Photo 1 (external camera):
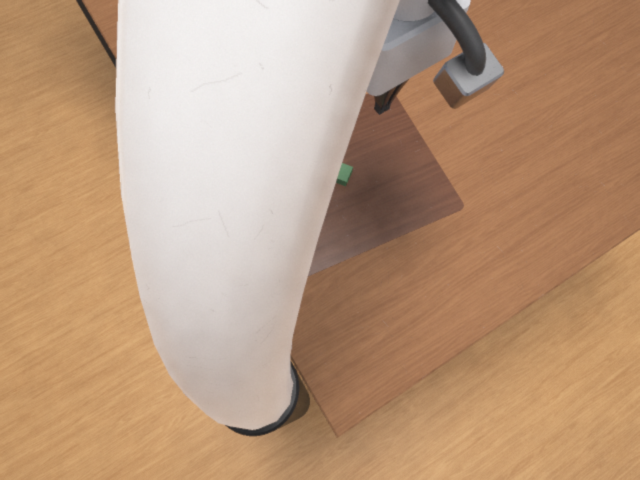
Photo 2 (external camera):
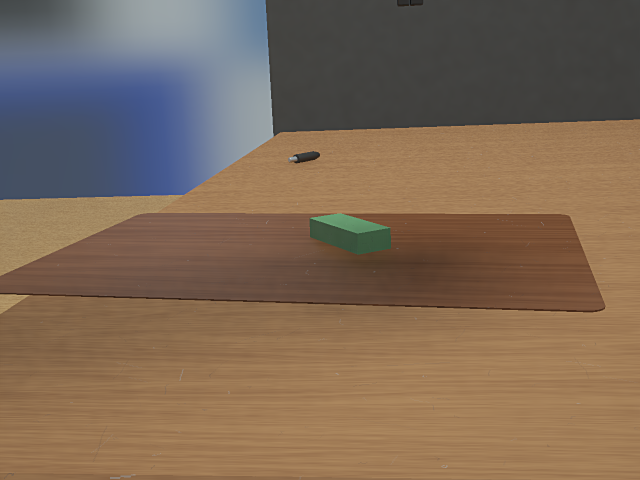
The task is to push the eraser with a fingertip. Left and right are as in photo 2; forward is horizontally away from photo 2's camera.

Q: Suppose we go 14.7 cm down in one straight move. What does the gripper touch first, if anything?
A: The table
